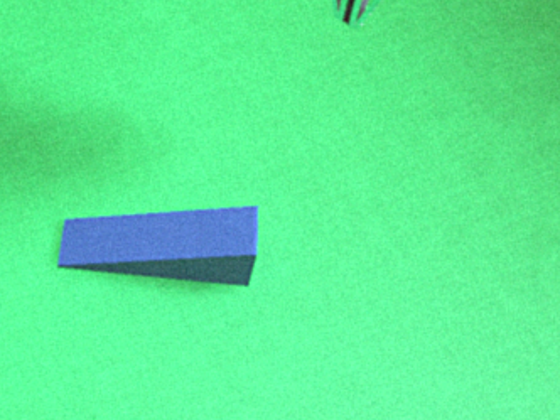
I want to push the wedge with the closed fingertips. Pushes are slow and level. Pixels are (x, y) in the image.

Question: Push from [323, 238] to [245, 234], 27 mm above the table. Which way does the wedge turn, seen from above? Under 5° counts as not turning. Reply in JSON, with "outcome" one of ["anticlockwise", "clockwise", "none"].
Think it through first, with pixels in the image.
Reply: In the image, it goes mostly left.
The center of mass is at [182, 245]. Projected to the push's height, it's at [184, 230].
The push's line passes through the center of mass.
Pushing left, through the center of mass, slides it with almost no turn.
Answer: {"outcome": "none"}
